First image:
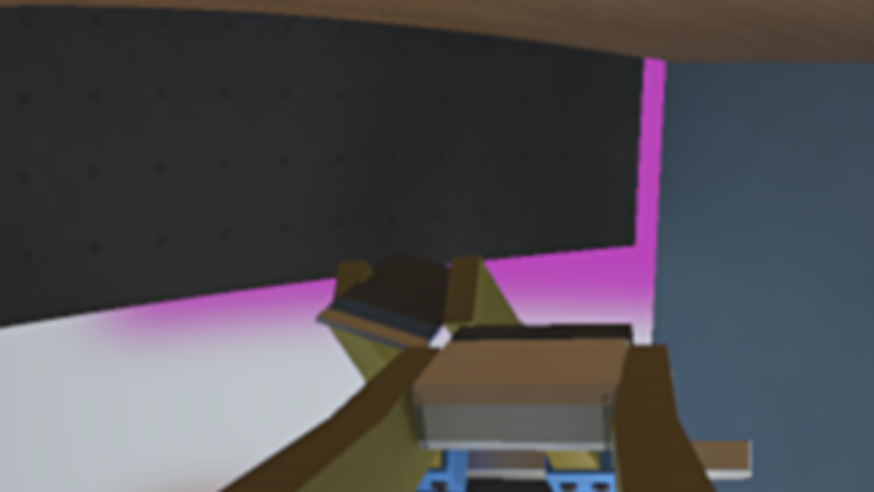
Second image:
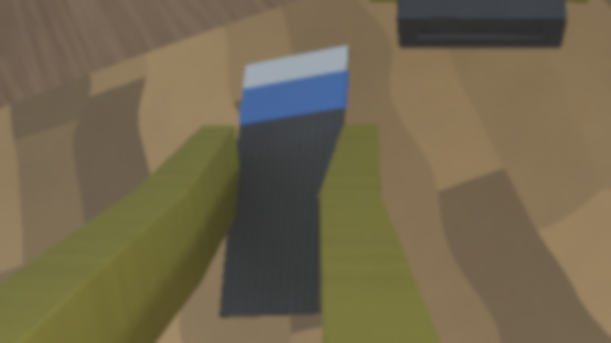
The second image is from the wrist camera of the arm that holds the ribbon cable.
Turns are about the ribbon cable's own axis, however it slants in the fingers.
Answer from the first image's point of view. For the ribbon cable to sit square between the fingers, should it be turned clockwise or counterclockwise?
counterclockwise
